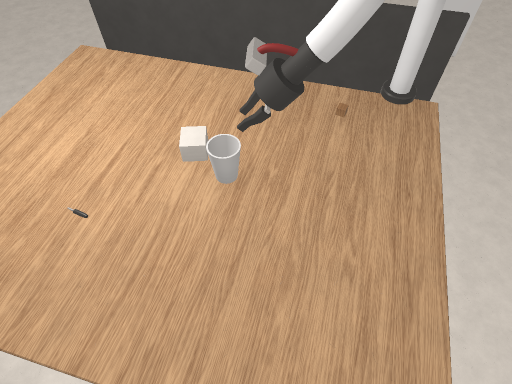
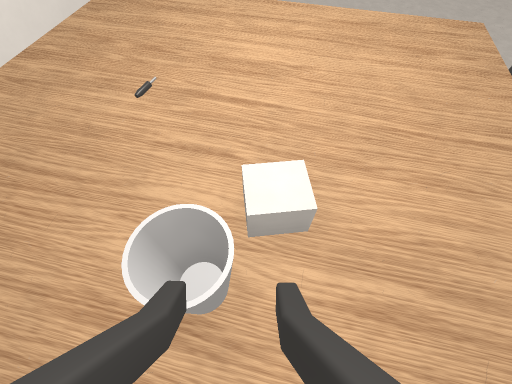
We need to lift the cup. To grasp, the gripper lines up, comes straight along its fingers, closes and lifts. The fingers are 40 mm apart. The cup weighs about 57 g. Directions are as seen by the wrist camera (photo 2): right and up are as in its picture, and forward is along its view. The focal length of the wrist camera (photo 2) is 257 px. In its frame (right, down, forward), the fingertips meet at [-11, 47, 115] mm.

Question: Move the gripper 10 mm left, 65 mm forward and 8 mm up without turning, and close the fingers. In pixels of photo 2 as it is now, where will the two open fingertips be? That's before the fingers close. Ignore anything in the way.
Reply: [197, 248] and [254, 249]

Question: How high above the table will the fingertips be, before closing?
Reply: 76 mm

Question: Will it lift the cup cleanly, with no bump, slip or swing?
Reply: Yes.

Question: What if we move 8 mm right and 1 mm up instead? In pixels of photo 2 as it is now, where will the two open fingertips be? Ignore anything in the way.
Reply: [203, 296] and [293, 297]

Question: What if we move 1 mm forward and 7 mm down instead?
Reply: [186, 312] and [275, 313]

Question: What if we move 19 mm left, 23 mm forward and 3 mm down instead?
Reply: [163, 284] and [237, 285]

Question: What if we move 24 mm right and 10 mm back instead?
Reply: [237, 307] and [335, 309]

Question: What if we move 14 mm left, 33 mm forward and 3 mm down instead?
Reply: [177, 278] and [247, 279]

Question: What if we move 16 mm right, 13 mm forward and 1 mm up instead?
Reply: [225, 284] and [305, 285]
